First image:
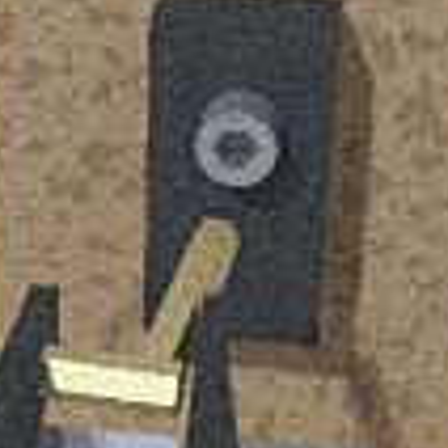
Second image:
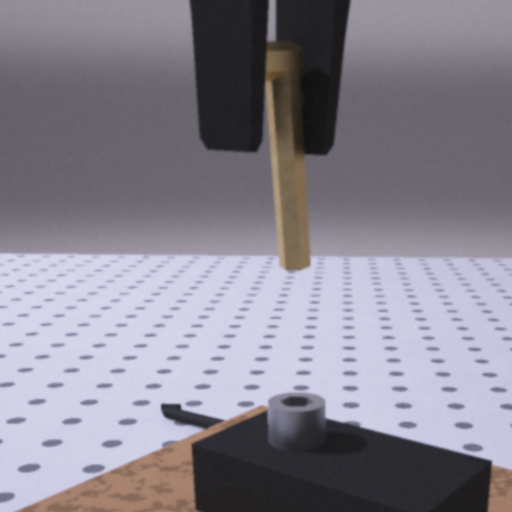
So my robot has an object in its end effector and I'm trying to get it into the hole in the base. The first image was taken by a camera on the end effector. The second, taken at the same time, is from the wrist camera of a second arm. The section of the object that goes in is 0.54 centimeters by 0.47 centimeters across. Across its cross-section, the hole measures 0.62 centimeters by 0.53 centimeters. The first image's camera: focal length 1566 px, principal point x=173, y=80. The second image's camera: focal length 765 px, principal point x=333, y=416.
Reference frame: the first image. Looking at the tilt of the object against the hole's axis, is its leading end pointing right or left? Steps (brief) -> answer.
Leading end at x=217, y=236
30 mm back along its center line: x=157, y=376
If it were straight, that would be at x=187, y=378
The difference has a component of 29.6 px left
At about 10.18 px/mm, that's 29.6 / 10.18 = 2.9 mm
Its rear end leans asin(2.9 / 30) = 6° that way, so its leading end points right
Answer: Right
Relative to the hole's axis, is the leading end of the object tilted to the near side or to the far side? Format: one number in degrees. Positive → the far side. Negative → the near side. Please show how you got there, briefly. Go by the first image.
If it were straight, the object would be seen about 28° from end-on
It's seen about 30° from end-on
Its rear end leans 30 - 28 = 2° to the far side, so its leading end points to the near side
Answer: -2
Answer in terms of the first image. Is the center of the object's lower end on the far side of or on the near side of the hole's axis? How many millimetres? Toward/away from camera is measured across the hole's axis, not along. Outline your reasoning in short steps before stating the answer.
The first image: leading end at x=217, y=236, hole at x=236, y=149
The second image: leading end at x=295, y=267, hole at x=296, y=401
Let g be the gap along the axis, d the offset away from the first image's camera, and s the offset to the right in the first image
s ≈ 0.0 mm
In the first image it looks 10.3 mm out along the axis: 0.43 g + 0.91 d = 10.3
In the second image it looks 22.7 mm out along the axis: 0.94 g - 0.24 d + 0.23 s = 22.7
Solving: g = 24.1 mm, d = -0.1 mm
Answer: Near side, 0.1 mm
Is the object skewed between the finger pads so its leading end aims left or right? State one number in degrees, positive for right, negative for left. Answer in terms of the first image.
8
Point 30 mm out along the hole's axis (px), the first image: x=212, y=260
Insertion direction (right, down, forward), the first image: [0.13, -0.38, 0.92]
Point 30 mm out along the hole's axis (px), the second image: x=294, y=232
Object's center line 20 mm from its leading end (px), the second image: x=286, y=143
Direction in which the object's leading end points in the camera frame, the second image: [0.05, 0.90, 0.43]
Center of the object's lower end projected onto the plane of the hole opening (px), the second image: x=296, y=401
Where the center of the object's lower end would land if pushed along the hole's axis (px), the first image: x=236, y=149
